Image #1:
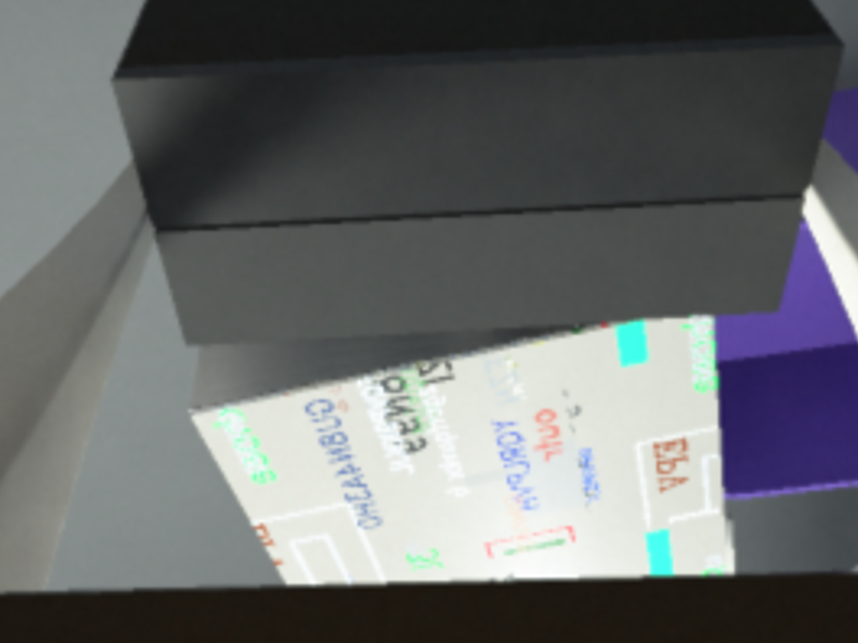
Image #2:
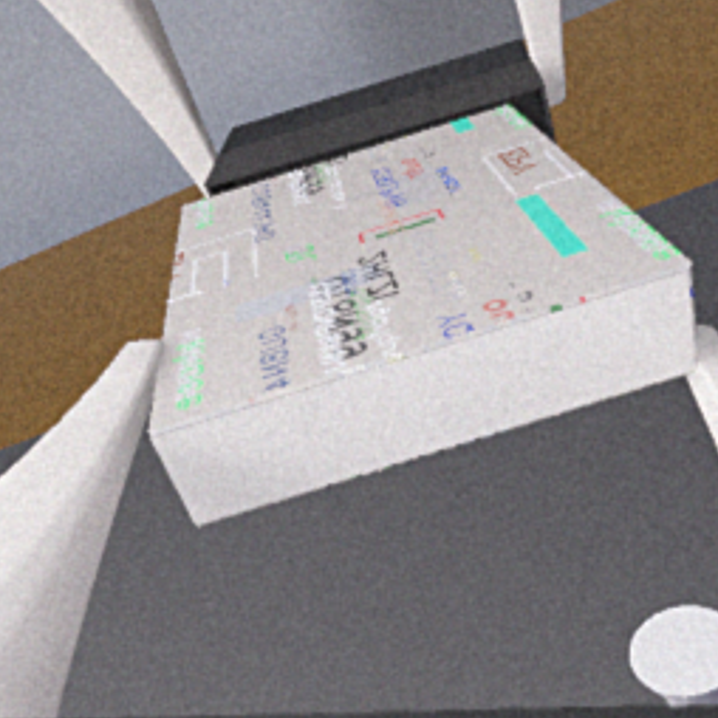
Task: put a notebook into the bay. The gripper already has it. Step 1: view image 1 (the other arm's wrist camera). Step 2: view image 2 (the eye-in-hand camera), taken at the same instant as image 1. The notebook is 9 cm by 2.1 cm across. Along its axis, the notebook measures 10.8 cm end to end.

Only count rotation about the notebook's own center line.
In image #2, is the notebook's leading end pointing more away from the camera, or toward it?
Away

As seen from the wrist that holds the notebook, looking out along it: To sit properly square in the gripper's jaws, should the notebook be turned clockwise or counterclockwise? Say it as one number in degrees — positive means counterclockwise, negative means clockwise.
-13

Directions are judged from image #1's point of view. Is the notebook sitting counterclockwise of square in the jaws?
No
